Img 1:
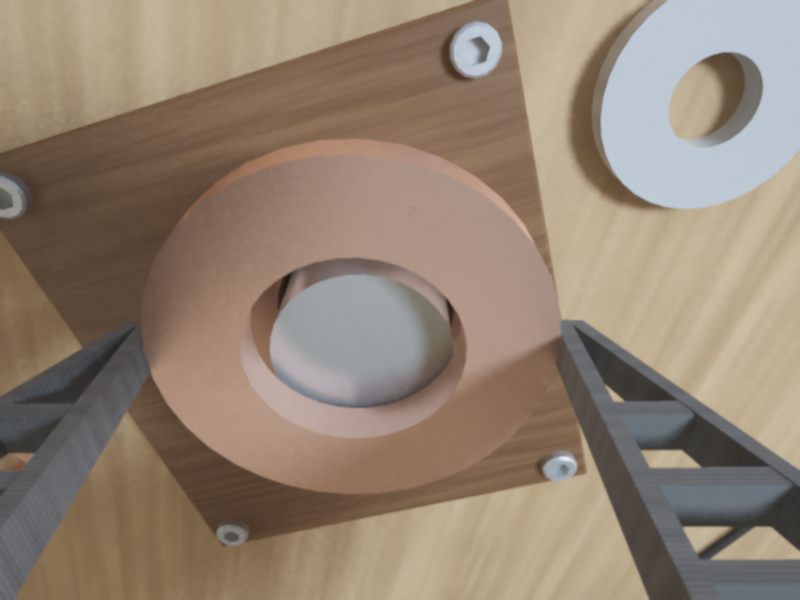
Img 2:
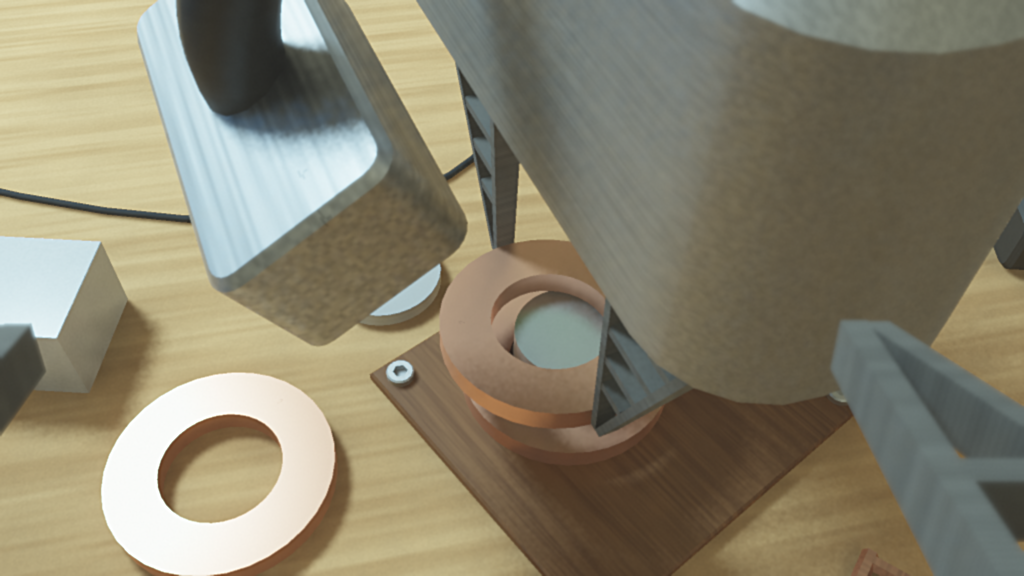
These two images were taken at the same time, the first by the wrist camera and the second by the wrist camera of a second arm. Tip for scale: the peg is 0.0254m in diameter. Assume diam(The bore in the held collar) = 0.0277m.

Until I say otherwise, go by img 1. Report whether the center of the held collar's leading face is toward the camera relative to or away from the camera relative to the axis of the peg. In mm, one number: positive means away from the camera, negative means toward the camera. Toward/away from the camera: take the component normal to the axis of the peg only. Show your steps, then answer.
Img 1: leading end at [356, 330], peg at [362, 355]
Img 2: leading end at [550, 335], peg at [569, 330]
Let g be the gap along the axis, d the offset away from img 1's camera, and s the offset to the right in img 1
s ≈ -1.1 mm
In img 1 it looks -3.3 mm out along the axis: 0.59 g + 0.81 d + 0.01 s = -3.3
In img 2 it looks -4.0 mm across the axis (right is positive): 0.91 d - 0.41 s = -4.0
Solving: g = 1.1 mm, d = -4.9 mm
Answer: -4.9
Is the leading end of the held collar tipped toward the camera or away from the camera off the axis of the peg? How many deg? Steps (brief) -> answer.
Leading end at [356, 330]
10 mm back along its center line: [353, 379]
If it were straight, that would be at [351, 377]
The difference has a component of 2.0 px away from the camera
At about 6.79 px/mm, that's 2.0 / 6.79 = 0.3 mm
Its tail end leans asin(0.3 / 10) = 2° that way, so its leading end points toward the camera
Answer: toward, 2 degrees
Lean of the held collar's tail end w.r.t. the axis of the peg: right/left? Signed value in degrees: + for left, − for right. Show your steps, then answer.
Leading end at [356, 330]
10 mm back along its center line: [353, 379]
If it were straight, that would be at [351, 377]
The difference has a component of 2.4 px right
At about 8.58 px/mm, that's 2.4 / 8.58 = 0.3 mm
Its tail end leans asin(0.3 / 10) = 2° that way, so its leading end points left
Answer: -2
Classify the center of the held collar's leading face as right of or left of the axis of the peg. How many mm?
left, 1.1 mm
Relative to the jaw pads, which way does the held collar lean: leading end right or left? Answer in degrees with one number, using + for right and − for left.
-1
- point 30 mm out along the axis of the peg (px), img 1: [344, 548]
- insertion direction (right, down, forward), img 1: [-0.01, -0.50, 0.87]
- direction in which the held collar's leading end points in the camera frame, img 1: [-0.03, -0.53, 0.85]
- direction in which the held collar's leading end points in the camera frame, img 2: [-0.04, 0.67, 0.74]
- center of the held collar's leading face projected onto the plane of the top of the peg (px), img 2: [550, 339]
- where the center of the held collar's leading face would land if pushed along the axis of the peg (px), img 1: [357, 325]
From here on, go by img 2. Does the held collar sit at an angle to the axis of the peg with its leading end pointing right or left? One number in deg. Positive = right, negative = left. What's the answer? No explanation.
-1
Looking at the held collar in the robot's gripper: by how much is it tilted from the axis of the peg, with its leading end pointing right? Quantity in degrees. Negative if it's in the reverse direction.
-1
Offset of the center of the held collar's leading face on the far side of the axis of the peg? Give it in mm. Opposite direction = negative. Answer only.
-2.9
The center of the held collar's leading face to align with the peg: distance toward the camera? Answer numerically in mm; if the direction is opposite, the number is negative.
-2.9
